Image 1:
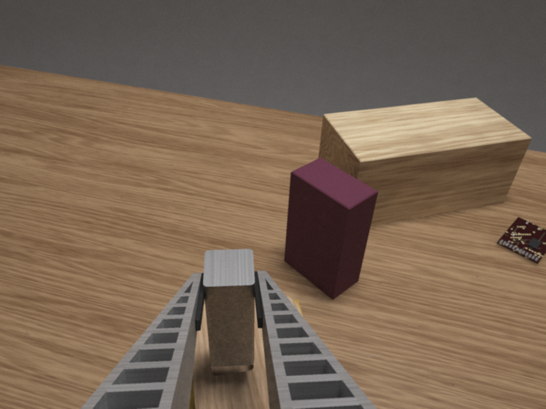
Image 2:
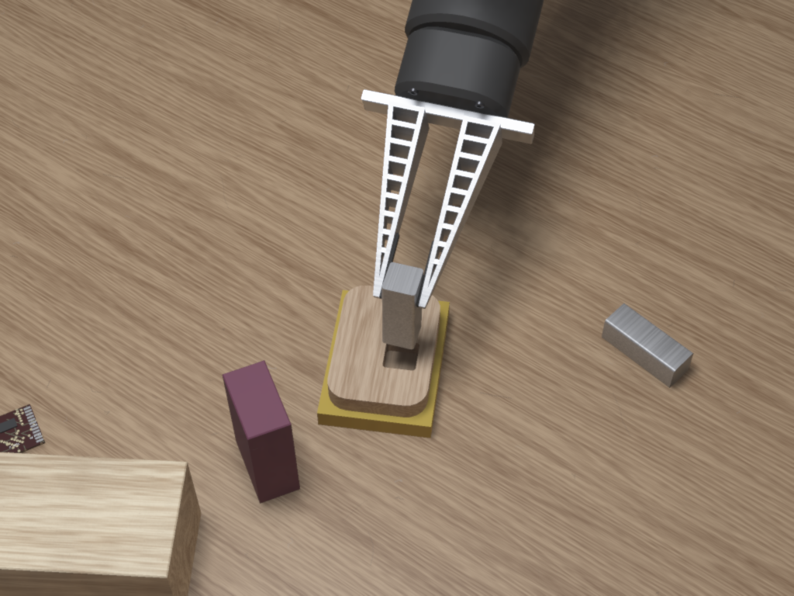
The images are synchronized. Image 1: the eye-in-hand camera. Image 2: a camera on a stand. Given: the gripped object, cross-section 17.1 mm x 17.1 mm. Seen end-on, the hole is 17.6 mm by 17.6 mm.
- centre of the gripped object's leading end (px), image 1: (232, 347)
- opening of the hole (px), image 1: (230, 355)
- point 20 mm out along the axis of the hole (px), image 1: (229, 326)
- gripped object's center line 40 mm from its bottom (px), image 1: (229, 280)
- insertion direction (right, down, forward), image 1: [-0.04, 0.78, 0.62]
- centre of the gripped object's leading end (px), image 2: (401, 333)
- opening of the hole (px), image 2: (401, 355)
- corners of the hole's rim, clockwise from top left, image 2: (386, 339), (419, 343), (415, 370), (382, 367)
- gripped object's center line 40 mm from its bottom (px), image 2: (402, 287)
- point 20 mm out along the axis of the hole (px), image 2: (400, 333)
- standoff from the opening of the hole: 13.0 mm
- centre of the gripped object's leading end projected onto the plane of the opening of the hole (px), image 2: (402, 347)
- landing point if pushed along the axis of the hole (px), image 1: (232, 365)
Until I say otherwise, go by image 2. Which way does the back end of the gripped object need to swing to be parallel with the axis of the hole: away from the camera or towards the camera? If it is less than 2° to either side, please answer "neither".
neither
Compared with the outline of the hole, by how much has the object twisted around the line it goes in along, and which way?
Clockwise, 7.5°.
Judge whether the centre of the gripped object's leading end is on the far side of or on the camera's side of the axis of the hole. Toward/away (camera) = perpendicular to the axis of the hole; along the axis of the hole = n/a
far side
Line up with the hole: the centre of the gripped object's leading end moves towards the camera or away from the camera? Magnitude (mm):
towards, 5.1 mm
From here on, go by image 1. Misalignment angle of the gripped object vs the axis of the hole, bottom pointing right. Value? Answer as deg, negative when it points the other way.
0.6
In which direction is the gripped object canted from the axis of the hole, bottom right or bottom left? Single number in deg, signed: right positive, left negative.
0.6
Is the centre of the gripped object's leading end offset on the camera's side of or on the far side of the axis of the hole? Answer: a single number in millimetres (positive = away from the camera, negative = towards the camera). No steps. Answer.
-5.1
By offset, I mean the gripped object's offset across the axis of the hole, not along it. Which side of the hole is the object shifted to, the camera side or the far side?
The camera side, 5.1 mm.
